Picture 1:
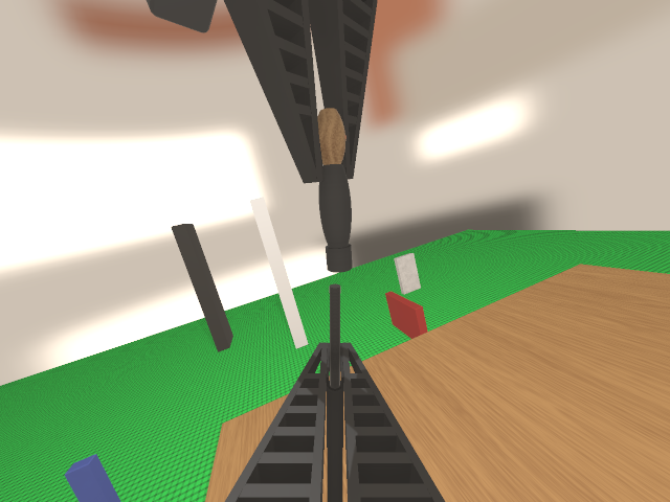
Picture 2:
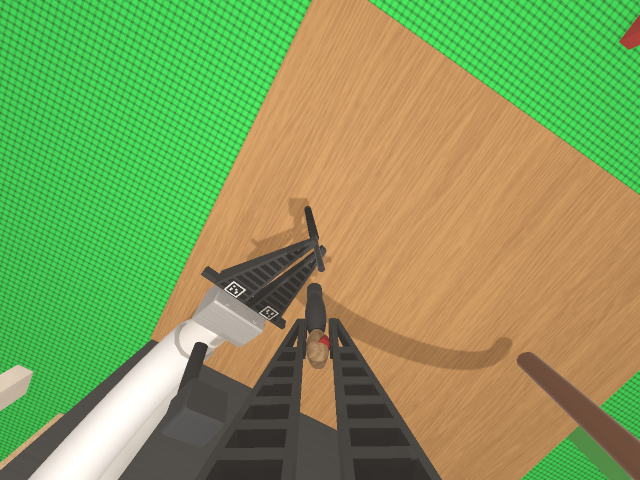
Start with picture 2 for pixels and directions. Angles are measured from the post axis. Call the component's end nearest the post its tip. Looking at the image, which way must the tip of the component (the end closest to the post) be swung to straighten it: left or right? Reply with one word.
left
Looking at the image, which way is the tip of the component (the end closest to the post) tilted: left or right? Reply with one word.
right
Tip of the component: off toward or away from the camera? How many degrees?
Away, 3.0°
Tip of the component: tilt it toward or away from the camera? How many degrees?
Toward, 3.0°
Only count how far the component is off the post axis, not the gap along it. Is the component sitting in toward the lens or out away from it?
out
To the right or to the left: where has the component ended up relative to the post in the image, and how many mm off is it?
To the left, 8.1 mm
